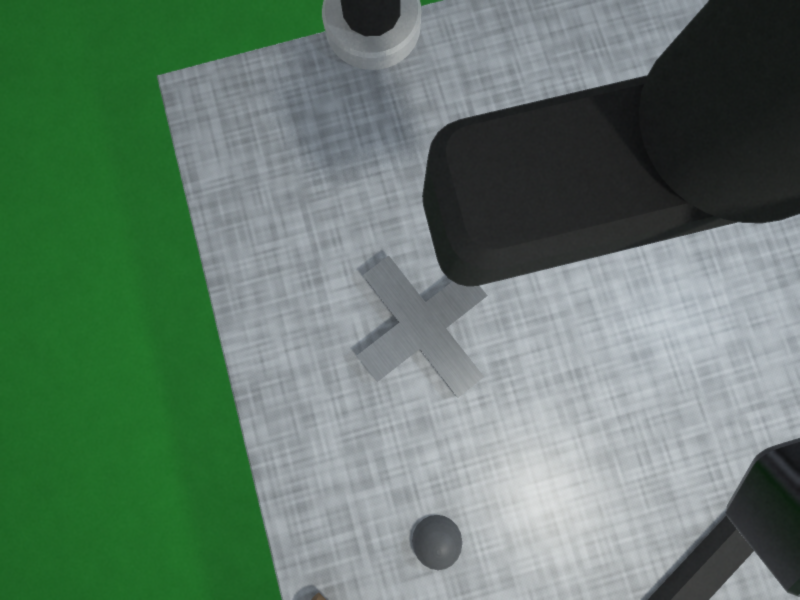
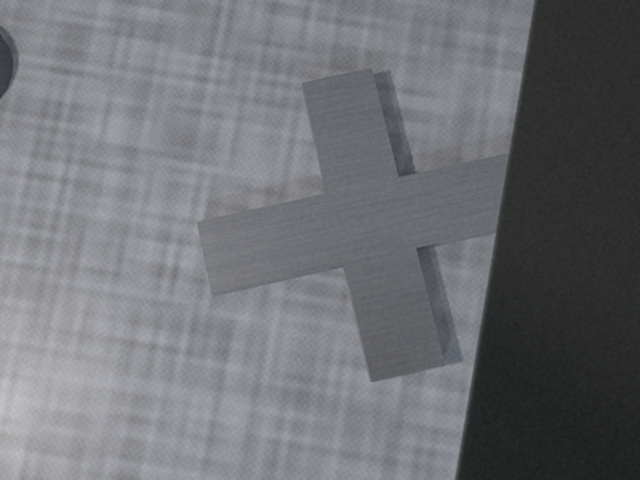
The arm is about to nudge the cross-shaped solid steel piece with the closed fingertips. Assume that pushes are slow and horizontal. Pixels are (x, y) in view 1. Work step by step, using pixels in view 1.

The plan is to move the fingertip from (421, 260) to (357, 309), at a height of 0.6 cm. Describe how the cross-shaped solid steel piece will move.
Center of mass: (422, 325)
Looking along the push, its line passes 4.5 cm right of the center of mass.
Pushing on the right turns it counterclockwise.
Answer: It slides, and turns counterclockwise by about 40° (seen from above).
